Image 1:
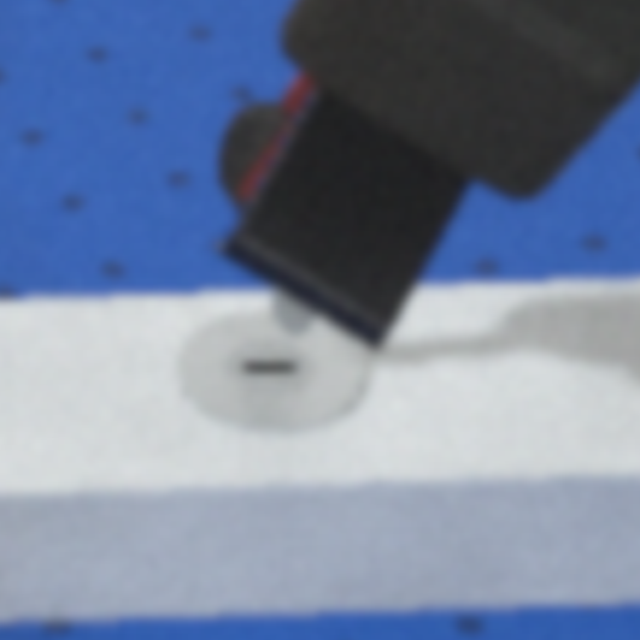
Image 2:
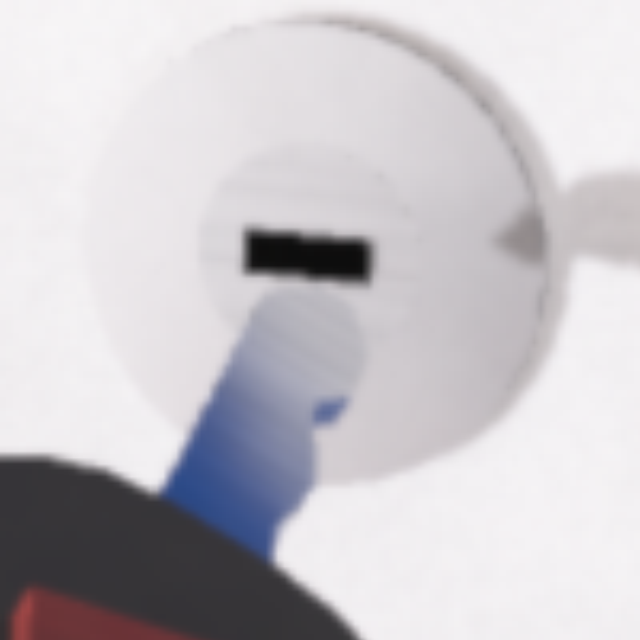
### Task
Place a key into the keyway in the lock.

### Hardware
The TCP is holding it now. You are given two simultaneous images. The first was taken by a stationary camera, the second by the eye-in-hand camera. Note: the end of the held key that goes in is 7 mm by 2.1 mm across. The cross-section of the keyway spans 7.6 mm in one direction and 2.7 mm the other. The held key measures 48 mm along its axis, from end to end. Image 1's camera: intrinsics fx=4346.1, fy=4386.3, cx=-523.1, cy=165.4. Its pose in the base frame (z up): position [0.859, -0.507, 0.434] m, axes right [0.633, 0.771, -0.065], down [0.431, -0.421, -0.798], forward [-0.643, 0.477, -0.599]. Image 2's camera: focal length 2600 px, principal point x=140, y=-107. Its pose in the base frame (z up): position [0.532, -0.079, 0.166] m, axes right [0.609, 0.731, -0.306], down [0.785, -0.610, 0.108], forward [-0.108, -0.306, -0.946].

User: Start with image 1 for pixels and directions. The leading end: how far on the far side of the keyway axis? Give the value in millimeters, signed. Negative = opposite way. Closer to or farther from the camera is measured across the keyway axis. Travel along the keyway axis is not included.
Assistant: -0.3

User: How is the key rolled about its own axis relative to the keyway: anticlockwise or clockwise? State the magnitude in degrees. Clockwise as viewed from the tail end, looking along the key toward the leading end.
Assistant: 30° clockwise

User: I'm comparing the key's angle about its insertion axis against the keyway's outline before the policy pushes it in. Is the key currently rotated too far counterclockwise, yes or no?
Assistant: No.

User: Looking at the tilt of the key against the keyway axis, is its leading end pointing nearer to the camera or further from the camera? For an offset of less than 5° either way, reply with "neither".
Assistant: further

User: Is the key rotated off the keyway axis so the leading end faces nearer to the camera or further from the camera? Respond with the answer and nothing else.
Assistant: further
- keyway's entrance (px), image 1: x=269, y=367
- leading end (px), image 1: x=293, y=329
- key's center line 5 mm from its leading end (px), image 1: x=296, y=308
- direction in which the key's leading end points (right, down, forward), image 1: [0.08, 0.60, 0.80]
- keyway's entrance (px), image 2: x=307, y=256
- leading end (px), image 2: x=326, y=309
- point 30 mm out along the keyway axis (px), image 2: x=146, y=413
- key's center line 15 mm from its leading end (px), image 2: x=250, y=469
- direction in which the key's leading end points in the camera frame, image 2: [0.31, -0.38, 0.87]
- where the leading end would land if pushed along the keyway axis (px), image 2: x=359, y=274
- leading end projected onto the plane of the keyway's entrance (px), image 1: x=291, y=370
